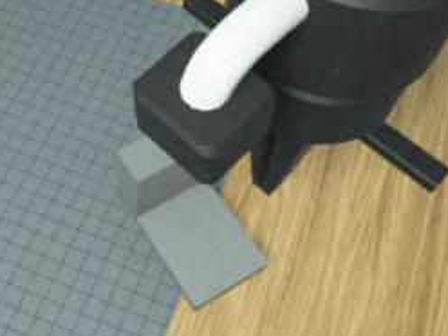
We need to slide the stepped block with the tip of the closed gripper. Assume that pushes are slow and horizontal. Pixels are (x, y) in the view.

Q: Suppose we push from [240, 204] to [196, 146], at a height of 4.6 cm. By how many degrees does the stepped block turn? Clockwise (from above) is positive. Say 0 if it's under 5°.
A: -19

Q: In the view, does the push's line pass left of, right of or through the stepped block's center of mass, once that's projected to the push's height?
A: Right of it
